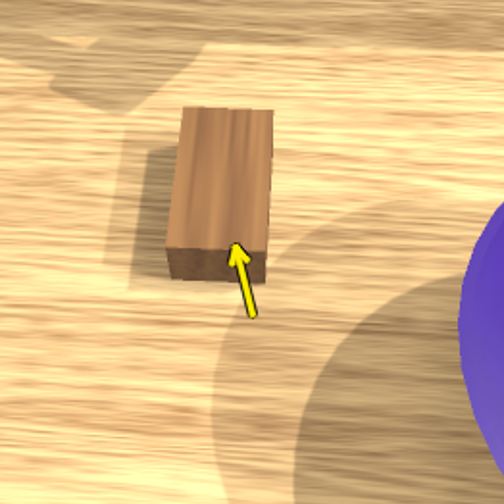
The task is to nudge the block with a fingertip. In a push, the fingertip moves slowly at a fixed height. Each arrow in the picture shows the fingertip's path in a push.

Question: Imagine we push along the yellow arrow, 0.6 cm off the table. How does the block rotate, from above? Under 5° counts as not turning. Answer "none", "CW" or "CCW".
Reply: none
